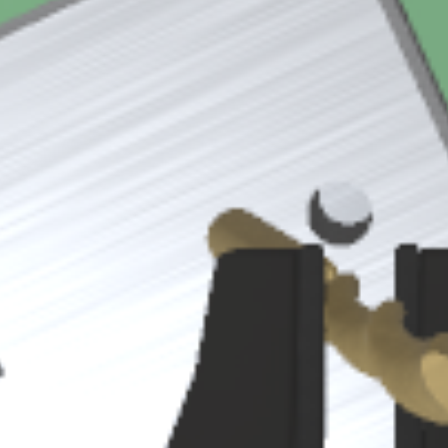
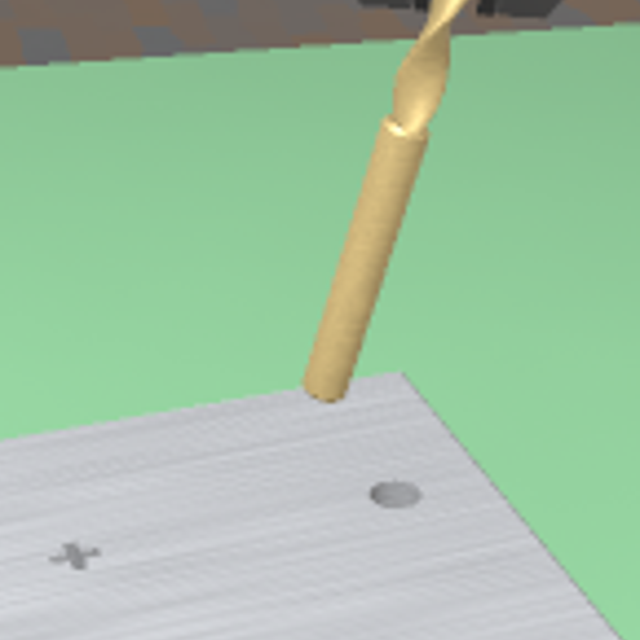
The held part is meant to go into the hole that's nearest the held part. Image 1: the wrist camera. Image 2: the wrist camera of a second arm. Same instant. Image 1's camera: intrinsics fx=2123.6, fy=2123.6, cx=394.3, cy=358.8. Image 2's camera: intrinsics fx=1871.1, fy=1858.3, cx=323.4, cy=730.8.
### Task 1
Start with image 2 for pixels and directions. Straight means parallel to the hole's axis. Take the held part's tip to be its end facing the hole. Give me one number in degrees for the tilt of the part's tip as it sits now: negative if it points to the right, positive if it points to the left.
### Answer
+15°
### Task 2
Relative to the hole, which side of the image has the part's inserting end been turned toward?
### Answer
Left
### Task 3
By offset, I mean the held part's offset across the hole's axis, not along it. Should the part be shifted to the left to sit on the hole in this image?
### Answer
No
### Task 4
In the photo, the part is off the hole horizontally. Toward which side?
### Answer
The left side
